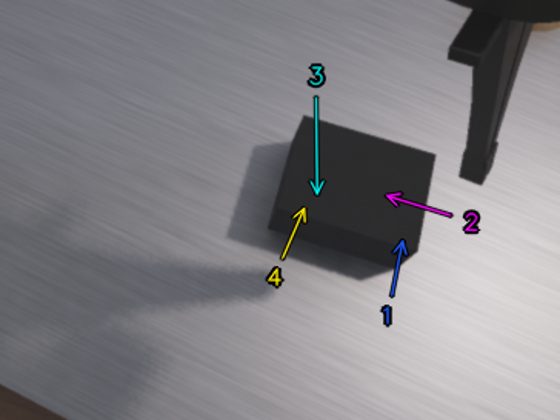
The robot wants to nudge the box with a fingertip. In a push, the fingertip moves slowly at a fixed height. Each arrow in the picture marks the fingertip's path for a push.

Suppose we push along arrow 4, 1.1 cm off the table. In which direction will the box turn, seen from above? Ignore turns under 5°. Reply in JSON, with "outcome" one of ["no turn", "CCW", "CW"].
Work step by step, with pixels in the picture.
The push goes from (282, 258) to (304, 208).
In the picture, it goes mostly up.
The center of mass is at (349, 192). Projected to the push's height, it's at (346, 196).
The push's line passes left of the center of mass.
Pushing up, left of the center of mass, turns it clockwise.
Answer: {"outcome": "CW"}
